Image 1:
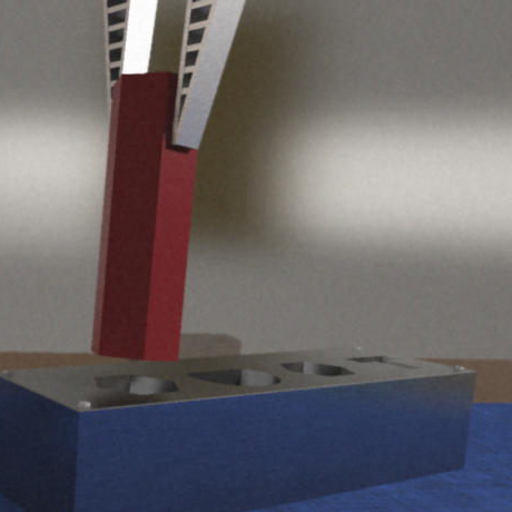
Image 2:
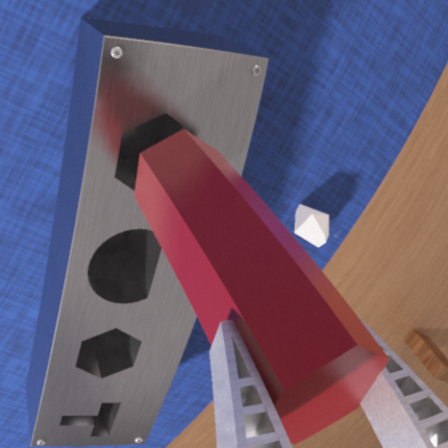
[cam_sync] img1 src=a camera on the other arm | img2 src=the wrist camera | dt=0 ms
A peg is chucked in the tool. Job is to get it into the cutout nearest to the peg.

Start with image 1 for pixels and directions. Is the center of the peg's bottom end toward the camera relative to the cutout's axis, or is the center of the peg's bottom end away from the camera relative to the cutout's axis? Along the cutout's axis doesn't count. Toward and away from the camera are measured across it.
away

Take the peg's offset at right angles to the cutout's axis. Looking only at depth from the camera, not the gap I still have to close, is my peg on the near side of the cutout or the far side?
It's on the far side.

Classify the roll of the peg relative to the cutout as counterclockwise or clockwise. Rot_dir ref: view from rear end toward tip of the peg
counterclockwise

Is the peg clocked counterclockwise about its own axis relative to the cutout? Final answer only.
yes

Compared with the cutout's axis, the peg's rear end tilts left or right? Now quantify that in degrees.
right, 1°

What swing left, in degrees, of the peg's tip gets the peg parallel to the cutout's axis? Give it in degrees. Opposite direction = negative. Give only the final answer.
-1

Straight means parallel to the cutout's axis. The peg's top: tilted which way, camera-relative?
Away from the camera.

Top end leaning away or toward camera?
away

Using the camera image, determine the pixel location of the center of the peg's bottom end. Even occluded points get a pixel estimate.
(133, 355)

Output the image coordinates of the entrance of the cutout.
(136, 384)

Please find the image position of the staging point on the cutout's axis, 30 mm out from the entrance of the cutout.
(140, 310)

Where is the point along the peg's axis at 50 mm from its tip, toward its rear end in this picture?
(144, 232)

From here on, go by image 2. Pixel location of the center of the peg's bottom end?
(176, 173)

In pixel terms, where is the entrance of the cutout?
(157, 158)

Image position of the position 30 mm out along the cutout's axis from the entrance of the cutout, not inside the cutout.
(182, 191)

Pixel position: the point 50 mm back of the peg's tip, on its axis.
(231, 251)

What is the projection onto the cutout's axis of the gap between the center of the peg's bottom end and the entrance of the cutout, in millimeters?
10.7 mm

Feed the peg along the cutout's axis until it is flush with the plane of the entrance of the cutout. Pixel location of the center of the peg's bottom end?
(167, 162)

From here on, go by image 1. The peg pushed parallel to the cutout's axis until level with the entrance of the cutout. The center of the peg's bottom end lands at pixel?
(131, 381)
